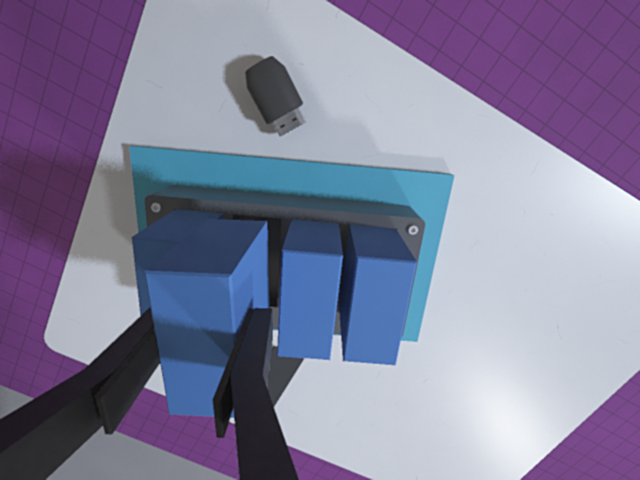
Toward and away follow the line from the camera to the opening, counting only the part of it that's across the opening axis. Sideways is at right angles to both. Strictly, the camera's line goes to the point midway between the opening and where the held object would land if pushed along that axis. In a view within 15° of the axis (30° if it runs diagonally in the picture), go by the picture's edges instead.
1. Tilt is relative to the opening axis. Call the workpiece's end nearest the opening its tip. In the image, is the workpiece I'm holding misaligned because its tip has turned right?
Yes
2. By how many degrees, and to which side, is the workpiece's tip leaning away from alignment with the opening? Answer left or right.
2 degrees, right
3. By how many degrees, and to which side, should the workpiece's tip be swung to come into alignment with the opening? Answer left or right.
2 degrees, left
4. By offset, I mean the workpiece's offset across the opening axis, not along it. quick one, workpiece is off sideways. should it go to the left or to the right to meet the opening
to the right
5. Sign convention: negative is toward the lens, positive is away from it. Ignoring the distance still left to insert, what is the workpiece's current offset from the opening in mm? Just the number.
-6.6
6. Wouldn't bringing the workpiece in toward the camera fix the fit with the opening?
No
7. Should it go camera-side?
No.
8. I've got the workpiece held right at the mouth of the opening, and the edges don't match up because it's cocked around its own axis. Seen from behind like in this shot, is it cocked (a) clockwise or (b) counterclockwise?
b
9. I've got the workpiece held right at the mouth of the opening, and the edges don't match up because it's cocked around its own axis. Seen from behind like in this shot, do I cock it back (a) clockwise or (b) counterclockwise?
a
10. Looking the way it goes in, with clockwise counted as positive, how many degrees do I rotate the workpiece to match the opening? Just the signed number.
+3
